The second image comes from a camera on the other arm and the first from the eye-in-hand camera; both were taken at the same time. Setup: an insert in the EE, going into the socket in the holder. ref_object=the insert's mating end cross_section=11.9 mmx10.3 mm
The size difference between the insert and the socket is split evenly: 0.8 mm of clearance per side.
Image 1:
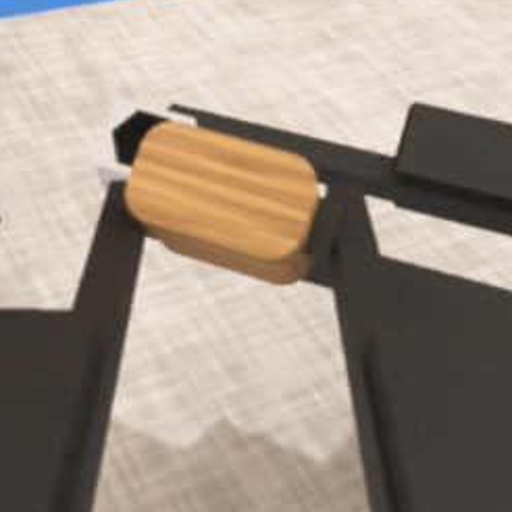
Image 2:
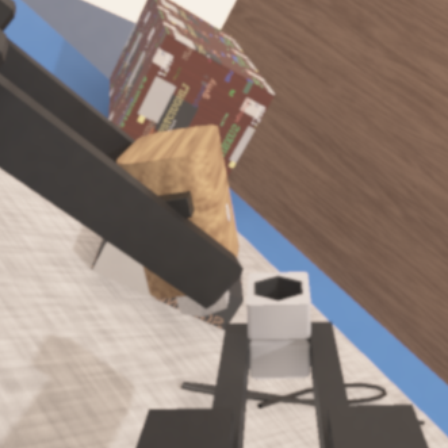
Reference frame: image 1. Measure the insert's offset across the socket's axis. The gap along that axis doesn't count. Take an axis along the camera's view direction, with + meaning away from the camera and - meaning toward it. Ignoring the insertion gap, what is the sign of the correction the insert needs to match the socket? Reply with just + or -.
+
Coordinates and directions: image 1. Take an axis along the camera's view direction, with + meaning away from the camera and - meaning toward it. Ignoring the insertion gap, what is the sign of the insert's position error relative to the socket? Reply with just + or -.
-
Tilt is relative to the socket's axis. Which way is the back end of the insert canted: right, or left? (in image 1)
It's canted left.
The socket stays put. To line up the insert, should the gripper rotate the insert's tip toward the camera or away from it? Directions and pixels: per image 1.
Rotate the tip 5° toward the camera.
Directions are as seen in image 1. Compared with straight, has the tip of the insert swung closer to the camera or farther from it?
farther
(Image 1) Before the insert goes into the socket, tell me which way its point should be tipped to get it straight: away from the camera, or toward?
Toward
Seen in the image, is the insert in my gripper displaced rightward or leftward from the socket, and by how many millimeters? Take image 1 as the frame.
Rightward, 17 mm
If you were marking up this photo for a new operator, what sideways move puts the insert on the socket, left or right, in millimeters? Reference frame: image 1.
Left, 17 mm
